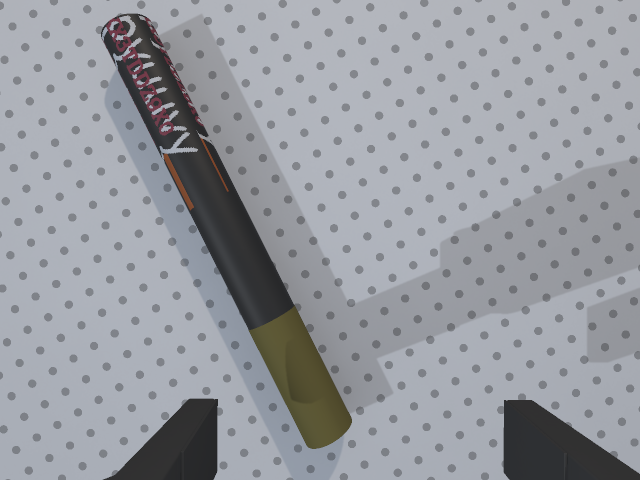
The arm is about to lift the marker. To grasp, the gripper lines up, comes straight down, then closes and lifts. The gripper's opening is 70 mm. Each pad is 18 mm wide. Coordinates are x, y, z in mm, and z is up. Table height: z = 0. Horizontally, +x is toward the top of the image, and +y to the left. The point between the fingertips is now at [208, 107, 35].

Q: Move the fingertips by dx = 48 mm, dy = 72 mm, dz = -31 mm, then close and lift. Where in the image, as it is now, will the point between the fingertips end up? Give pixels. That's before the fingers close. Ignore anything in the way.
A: [129, 239]

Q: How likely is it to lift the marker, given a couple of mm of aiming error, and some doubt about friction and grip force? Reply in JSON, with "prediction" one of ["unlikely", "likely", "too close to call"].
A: {"prediction": "unlikely"}

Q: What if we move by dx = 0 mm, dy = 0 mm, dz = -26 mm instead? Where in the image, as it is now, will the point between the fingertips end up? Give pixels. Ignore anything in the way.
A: [352, 393]
